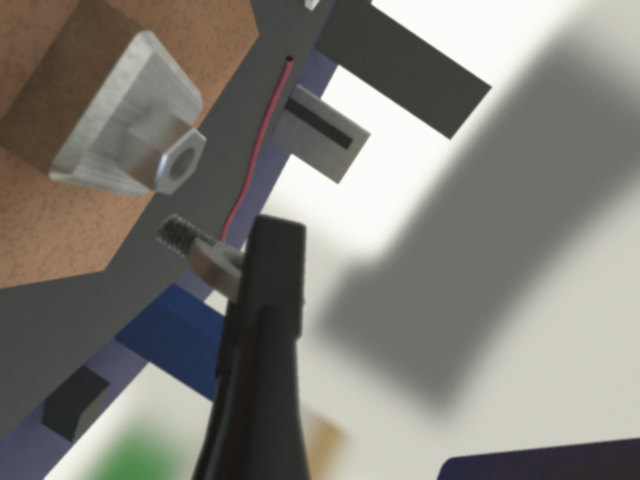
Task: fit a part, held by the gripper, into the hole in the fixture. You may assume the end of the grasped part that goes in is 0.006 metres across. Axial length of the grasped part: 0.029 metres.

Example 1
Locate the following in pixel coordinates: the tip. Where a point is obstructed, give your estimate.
(165, 226)
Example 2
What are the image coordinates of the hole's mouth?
(182, 164)
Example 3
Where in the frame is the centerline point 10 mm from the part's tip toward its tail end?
(212, 255)
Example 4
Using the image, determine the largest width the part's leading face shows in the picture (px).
32 px
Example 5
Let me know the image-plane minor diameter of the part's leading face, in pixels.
11 px
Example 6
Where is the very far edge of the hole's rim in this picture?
(187, 169)
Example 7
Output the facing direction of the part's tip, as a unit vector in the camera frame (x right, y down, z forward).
[-0.85, -0.53, -0.01]
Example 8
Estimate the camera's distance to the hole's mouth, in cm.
6.7 cm
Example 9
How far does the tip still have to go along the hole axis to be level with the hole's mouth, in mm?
1 mm
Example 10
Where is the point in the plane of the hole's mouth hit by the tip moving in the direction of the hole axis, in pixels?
(160, 223)
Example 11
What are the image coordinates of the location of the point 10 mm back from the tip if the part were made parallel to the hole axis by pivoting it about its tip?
(211, 256)
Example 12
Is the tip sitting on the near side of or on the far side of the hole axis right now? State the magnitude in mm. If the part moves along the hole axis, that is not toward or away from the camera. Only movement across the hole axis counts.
far side, 8 mm
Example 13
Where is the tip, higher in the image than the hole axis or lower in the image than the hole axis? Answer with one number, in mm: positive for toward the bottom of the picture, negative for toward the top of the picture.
11
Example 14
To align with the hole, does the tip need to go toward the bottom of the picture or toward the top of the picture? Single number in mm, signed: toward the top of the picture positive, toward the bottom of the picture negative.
11
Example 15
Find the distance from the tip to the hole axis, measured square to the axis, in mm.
13 mm
